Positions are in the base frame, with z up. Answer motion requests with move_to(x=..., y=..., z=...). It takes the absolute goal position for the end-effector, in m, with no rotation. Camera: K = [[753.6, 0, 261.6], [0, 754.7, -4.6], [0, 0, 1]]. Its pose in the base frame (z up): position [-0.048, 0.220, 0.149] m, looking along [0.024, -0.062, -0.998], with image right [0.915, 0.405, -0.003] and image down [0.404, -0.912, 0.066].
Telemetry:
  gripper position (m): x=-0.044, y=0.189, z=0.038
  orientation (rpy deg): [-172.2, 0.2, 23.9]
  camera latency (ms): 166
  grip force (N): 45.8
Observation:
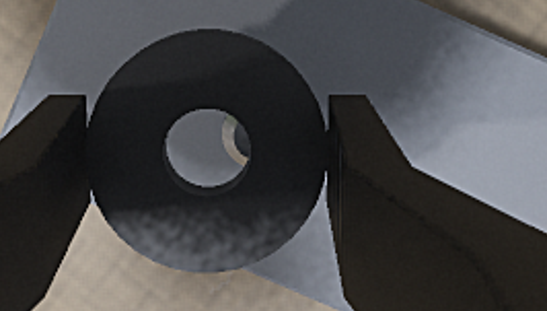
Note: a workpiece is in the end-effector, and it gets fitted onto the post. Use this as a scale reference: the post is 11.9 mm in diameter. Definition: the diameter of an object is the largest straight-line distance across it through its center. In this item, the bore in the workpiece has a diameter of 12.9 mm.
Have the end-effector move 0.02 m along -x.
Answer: move_to(x=-0.064, y=0.189, z=0.038)
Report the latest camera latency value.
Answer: 166 ms
